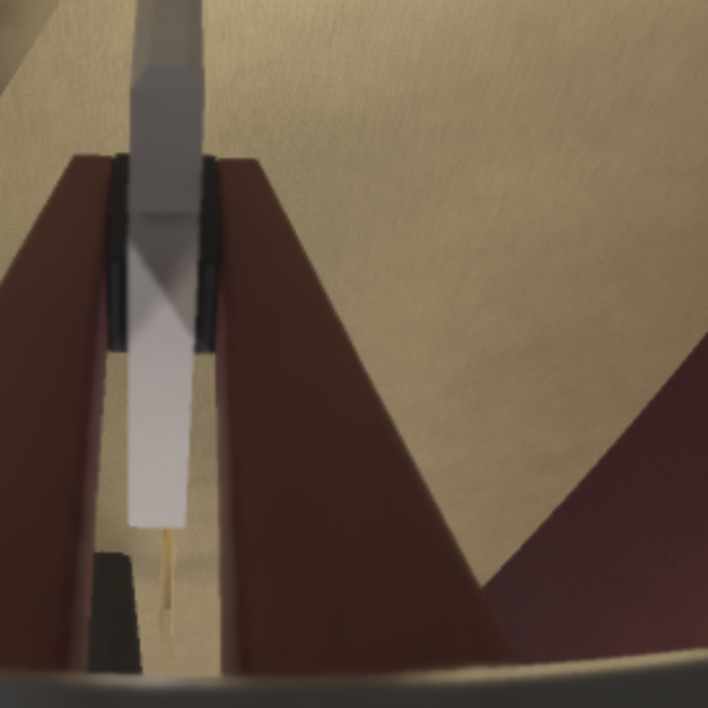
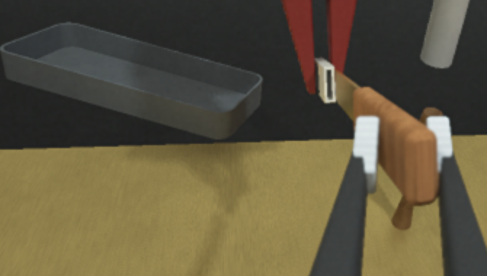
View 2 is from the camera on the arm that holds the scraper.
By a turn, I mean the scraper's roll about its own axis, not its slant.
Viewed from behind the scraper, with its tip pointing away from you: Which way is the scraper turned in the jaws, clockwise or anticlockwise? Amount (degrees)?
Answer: 2° anticlockwise
